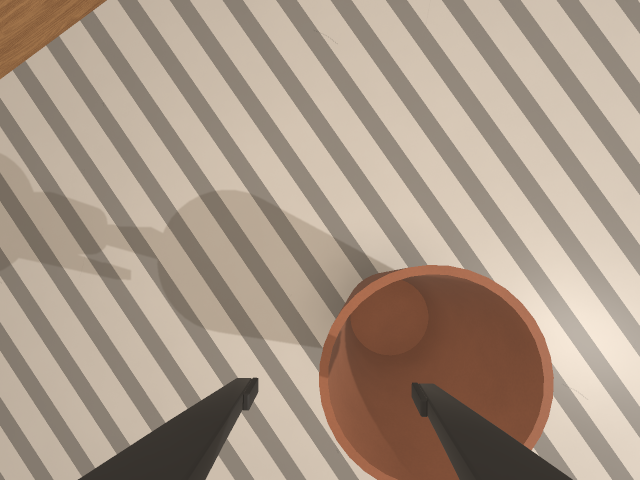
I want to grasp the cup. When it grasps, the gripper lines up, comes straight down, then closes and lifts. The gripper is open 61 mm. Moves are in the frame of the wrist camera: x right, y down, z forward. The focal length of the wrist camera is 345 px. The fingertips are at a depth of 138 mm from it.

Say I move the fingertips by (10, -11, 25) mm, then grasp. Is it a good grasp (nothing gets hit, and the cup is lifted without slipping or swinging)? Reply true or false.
true

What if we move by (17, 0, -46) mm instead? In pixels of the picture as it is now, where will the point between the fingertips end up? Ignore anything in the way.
(406, 460)

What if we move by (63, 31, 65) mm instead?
(437, 393)

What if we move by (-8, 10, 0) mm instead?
(314, 411)

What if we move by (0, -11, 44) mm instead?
(330, 331)

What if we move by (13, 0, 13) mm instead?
(362, 374)

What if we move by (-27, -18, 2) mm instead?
(267, 339)

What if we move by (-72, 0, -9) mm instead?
(141, 398)
